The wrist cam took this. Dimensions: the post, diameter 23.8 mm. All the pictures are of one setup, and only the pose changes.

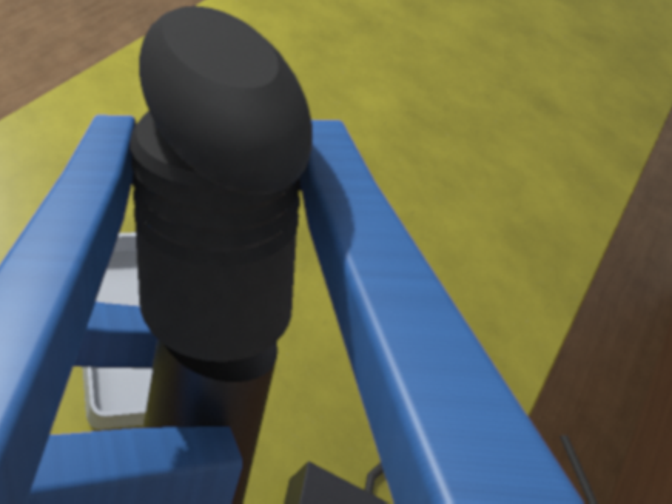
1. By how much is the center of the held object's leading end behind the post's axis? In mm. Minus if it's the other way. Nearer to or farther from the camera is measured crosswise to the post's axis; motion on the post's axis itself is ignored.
1.0
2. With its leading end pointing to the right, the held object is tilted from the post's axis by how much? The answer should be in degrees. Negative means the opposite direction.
8
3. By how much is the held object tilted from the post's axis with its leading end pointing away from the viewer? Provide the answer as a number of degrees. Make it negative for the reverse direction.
7
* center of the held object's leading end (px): (214, 300)
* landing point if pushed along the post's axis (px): (209, 329)

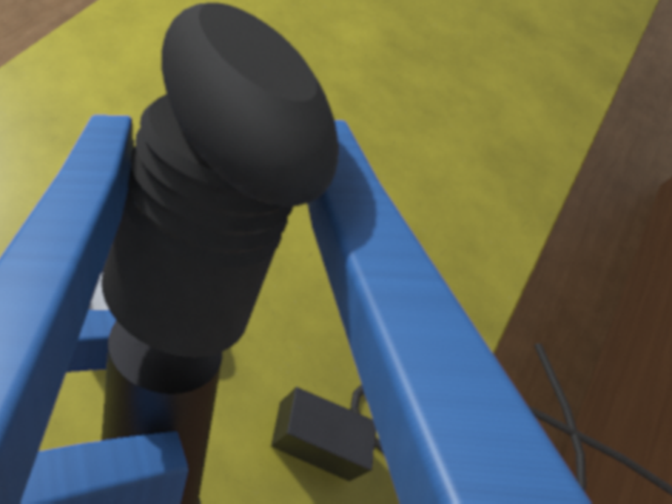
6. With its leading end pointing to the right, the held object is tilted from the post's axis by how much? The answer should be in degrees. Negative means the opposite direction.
-8
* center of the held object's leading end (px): (175, 294)
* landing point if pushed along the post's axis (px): (168, 344)

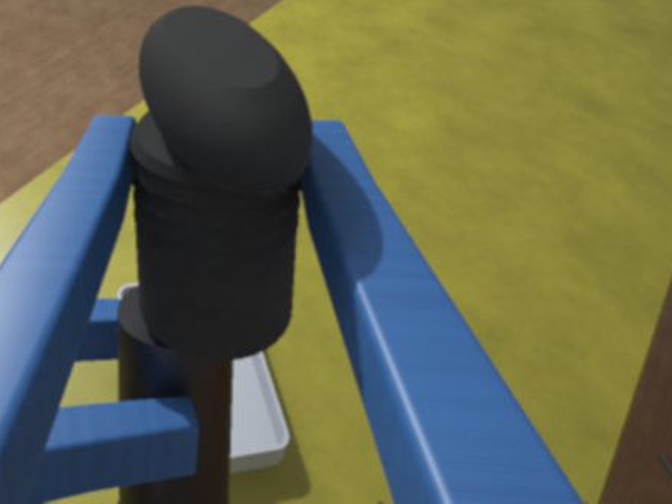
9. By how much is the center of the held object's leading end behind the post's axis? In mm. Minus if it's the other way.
-1.3
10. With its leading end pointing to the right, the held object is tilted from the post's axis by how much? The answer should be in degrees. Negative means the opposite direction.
1
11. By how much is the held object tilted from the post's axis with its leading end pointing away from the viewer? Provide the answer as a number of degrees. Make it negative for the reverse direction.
10
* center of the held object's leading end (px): (214, 300)
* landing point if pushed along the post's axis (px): (214, 316)

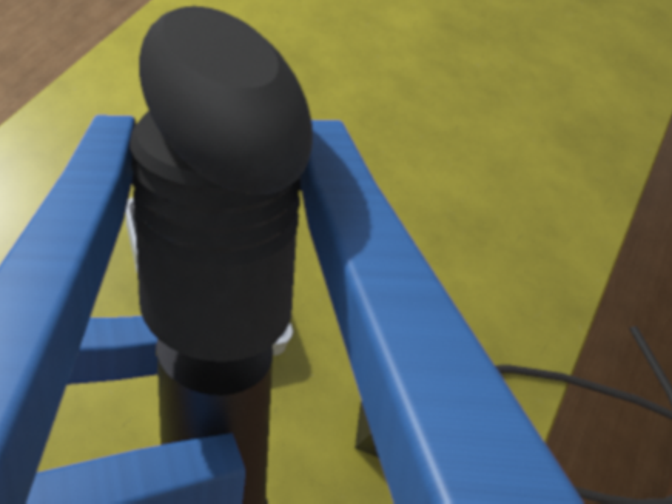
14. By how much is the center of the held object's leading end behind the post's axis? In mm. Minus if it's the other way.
0.0
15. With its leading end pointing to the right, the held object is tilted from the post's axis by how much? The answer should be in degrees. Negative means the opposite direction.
0
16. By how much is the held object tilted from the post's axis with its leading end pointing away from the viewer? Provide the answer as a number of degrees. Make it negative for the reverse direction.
0
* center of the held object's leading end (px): (214, 300)
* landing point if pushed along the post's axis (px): (214, 345)

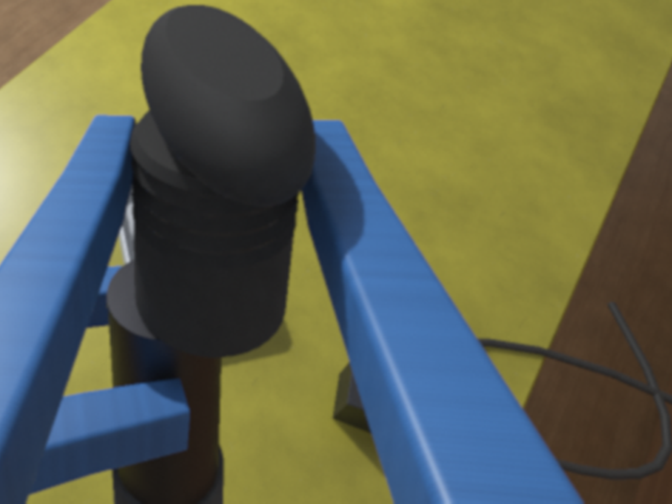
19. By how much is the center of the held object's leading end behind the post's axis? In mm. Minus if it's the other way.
-0.8
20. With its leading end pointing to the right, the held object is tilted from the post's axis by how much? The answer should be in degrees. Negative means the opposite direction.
-1
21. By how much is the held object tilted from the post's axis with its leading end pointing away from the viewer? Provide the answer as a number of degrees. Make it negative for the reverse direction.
2
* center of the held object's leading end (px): (209, 294)
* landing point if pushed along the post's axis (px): (209, 297)

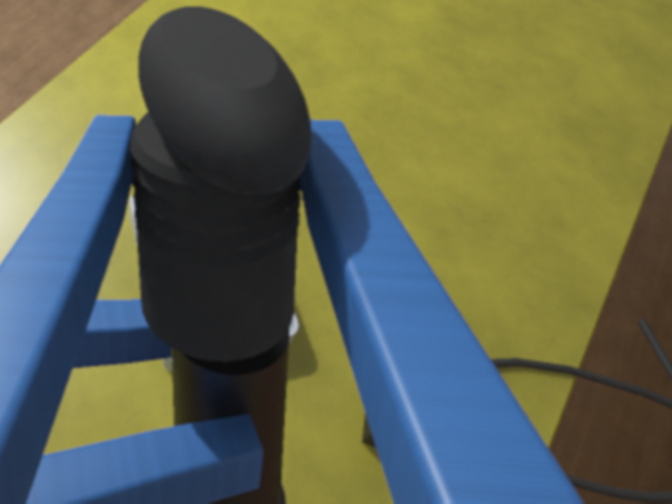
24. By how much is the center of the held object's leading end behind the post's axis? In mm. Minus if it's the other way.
0.3
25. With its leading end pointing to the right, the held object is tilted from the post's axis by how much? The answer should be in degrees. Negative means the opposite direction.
0
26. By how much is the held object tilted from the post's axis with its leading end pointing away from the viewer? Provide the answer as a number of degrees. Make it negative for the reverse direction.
0
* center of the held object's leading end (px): (216, 300)
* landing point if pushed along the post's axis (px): (216, 324)
